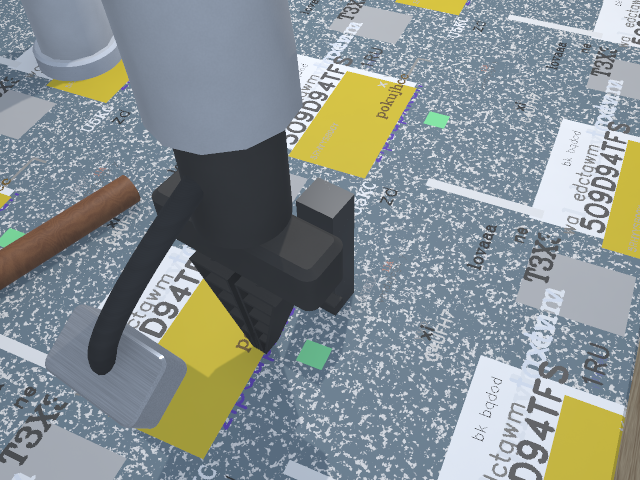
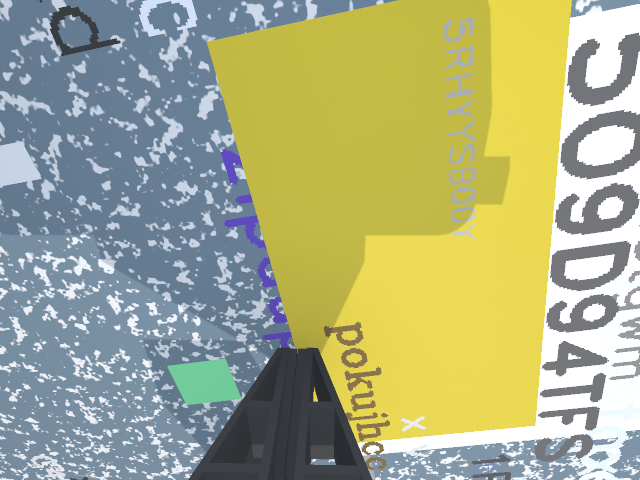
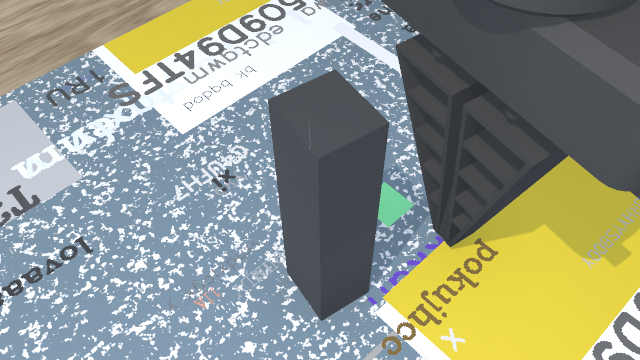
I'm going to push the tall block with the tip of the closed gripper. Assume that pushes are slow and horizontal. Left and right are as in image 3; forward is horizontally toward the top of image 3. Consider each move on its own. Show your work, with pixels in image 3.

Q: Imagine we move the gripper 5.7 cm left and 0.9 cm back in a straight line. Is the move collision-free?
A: Path of the gripper's tip: [453, 231] to [329, 249]
Height above the table: 0.5 cm to 0.5 cm
After 3.2 cm, a finger hits the tall block at [387, 141].
Answer: No

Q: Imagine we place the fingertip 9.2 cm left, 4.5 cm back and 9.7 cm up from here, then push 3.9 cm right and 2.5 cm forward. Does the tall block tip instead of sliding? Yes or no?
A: Center of mass: [327, 213]
Path: [205, 180] to [341, 114]
The push is 10.2 cm up, and the edge of the base is 1.2 cm past the center of mass.
Tipping takes table friction over about 0.1, and most tables have more.
Answer: Yes

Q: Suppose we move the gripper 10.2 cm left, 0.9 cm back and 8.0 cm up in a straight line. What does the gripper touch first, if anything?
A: Path of the gripper's tip: [453, 231] to [198, 125]
Height above the table: 0.5 cm to 8.5 cm
After 4.8 cm, a finger hits the tall block at [388, 123].
Answer: The tall block
